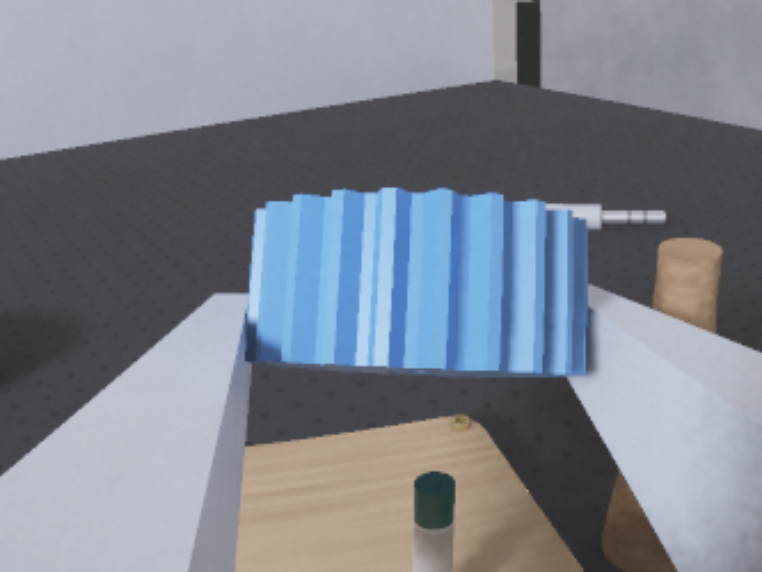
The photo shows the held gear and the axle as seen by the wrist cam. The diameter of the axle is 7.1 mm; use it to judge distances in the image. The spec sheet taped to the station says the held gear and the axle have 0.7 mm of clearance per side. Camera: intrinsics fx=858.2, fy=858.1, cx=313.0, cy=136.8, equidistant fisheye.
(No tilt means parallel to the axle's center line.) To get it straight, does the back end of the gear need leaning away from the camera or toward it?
Toward the camera
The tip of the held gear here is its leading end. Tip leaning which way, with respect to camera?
Toward the camera.
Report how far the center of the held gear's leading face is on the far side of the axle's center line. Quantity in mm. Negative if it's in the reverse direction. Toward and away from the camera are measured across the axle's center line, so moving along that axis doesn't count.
-1.9
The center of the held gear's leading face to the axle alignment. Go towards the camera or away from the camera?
Away
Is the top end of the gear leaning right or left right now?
Right
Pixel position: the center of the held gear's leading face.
x=414, y=372
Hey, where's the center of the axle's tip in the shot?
x=434, y=483
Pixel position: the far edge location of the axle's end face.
x=434, y=471
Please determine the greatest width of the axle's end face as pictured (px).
42 px
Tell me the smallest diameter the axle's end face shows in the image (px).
24 px
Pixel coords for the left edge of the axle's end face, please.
x=413, y=483
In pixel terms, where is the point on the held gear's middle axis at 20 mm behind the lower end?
x=420, y=246
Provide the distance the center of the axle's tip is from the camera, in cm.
14.9 cm
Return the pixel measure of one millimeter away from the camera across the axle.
3.4
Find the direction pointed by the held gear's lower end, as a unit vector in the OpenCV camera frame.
[-0.07, 0.96, -0.28]
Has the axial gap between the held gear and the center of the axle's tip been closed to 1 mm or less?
No
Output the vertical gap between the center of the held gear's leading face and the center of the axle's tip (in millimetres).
22.9 mm
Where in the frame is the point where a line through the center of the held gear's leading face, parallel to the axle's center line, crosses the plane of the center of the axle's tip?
x=415, y=489
